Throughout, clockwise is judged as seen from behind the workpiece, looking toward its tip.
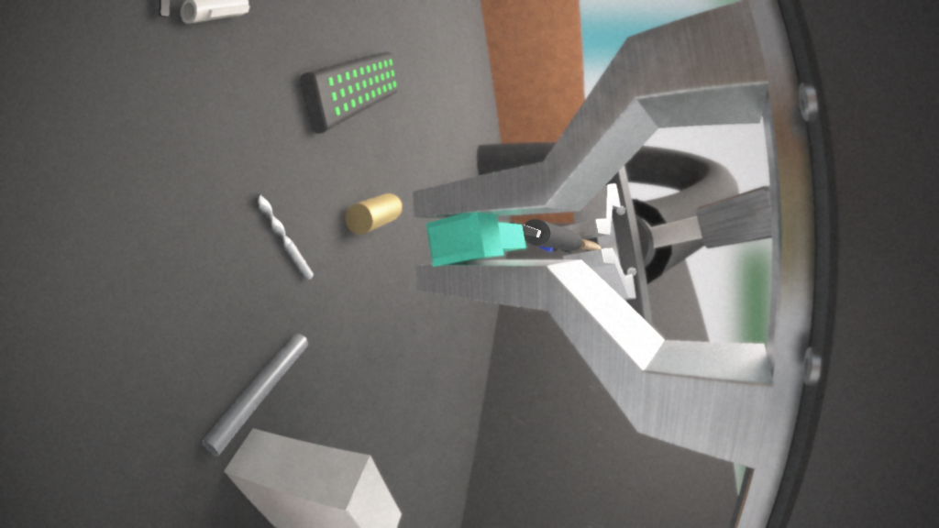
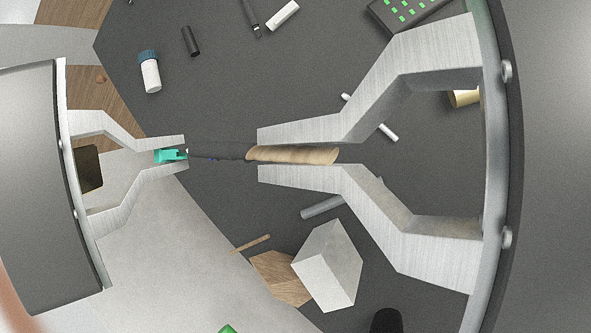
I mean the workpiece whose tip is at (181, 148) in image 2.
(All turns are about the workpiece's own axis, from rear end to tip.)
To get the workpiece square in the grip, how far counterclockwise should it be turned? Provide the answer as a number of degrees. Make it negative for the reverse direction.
-30

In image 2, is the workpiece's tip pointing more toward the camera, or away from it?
away

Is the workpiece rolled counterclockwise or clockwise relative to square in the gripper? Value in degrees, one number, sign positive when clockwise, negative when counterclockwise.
-30

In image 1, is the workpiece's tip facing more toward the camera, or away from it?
toward
